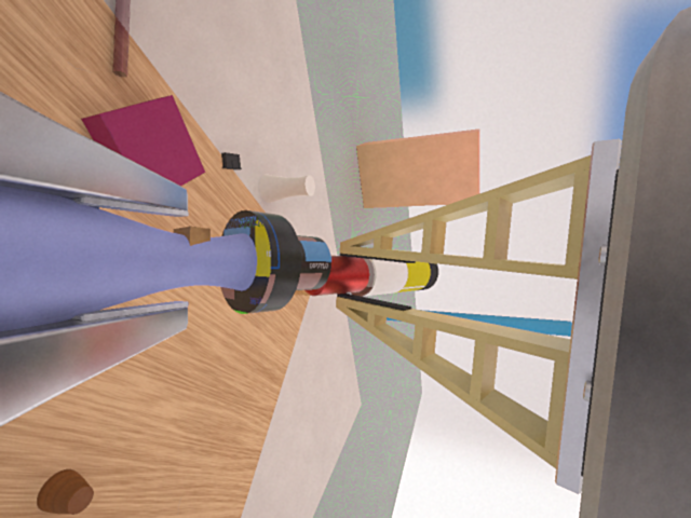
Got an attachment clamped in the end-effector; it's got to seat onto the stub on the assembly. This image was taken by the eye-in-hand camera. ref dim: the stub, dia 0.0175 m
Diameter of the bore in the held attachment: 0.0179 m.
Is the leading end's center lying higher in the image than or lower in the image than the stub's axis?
higher
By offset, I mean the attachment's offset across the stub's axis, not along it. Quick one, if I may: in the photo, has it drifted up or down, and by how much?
Up, 5.3 mm
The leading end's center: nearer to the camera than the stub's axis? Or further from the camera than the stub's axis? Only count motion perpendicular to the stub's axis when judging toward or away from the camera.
nearer
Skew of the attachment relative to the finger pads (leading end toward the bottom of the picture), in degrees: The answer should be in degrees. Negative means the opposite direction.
1
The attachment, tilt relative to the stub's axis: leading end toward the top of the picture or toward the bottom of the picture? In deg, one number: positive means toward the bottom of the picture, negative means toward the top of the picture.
1
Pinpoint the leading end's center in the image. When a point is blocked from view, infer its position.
[314, 263]
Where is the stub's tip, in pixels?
[310, 275]
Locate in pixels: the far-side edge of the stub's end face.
[299, 275]
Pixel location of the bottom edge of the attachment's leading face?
[314, 289]
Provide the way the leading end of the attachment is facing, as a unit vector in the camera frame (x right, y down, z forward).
[0.69, 0.02, 0.72]
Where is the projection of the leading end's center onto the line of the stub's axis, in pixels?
[308, 275]
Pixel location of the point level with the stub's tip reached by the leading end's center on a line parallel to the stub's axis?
[315, 263]
